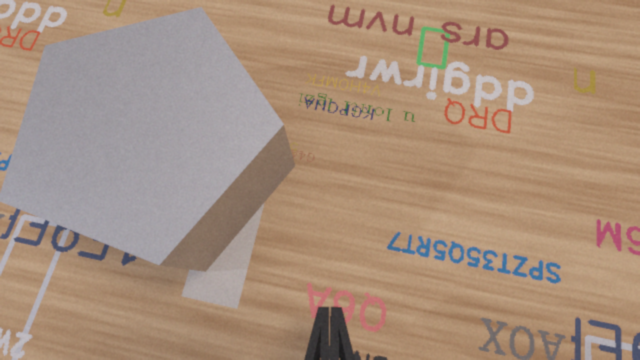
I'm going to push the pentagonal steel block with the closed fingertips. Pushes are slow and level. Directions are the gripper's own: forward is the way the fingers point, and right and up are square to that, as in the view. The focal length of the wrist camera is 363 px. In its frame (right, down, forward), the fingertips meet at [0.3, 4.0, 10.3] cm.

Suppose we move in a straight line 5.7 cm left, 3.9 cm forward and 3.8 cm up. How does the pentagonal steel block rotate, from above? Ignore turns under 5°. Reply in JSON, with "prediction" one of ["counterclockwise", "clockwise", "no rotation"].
{"prediction": "no rotation"}

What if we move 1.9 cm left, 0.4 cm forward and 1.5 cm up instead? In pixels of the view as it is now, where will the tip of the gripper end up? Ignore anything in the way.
[261, 268]

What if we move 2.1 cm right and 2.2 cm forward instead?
[391, 267]
